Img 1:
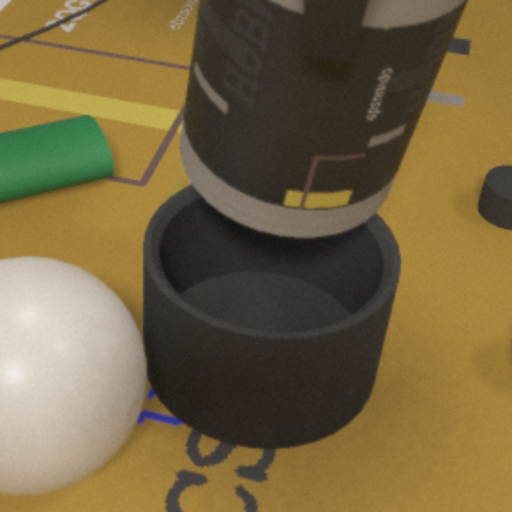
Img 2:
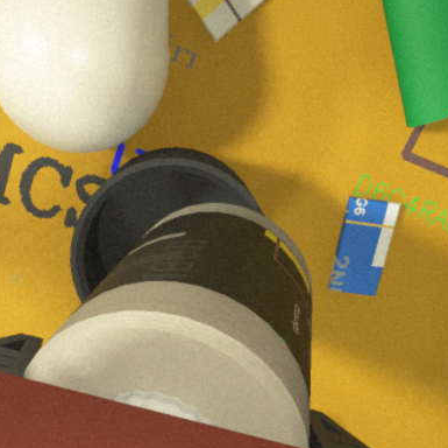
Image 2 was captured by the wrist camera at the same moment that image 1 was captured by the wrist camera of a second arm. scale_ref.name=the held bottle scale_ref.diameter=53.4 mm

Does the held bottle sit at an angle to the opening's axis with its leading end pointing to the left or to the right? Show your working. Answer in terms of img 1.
Leading end at (285, 159)
20 mm back along its center line: (301, 99)
If it were straight, that would be at (293, 89)
The difference has a component of 9.2 px to the right
At about 4.3 px/mm, that's 9.2 / 4.3 = 2.1 mm
Its back end leans asin(2.1 / 20) = 6° that way, so its leading end points to the left
Answer: left

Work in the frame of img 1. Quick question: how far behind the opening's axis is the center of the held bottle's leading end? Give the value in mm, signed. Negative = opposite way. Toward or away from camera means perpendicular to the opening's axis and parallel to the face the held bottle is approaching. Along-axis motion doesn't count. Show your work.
Img 1: leading end at (285, 159), opening at (271, 245)
Img 2: leading end at (217, 294), opening at (171, 265)
Let g be the gap along the axis, d the offset away from img 1's camera, and s the offset to the right in img 1
s ≈ 1.0 mm
In img 1 it looks 21.7 mm out along the axis: 0.77 g + 0.64 d = 21.7
In img 2 it looks 14.1 mm across the axis (right is positive): 0.99 d - 0.11 s = 14.1
Solving: g = 16.3 mm, d = 14.4 mm
Answer: 14.4

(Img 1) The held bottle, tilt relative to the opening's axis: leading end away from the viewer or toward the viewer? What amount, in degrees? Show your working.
If it were straight, the held bottle would be seen about 56° from end-on
It's seen about 46° from end-on
Its back end leans 56 - 46 = 10° toward the viewer, so its leading end points away from the viewer
Answer: 10° away
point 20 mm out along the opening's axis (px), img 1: (278, 180)
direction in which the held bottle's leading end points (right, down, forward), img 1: [-0.11, 0.62, 0.77]
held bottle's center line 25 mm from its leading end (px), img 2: (202, 330)
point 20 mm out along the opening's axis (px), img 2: (169, 284)
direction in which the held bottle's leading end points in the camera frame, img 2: [0.22, -0.45, 0.87]
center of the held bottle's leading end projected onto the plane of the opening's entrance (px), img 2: (215, 277)
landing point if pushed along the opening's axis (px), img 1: (279, 211)

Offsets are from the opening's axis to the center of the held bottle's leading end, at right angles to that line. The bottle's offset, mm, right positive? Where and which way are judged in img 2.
13.6 mm

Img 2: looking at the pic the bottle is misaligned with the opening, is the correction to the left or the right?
to the left
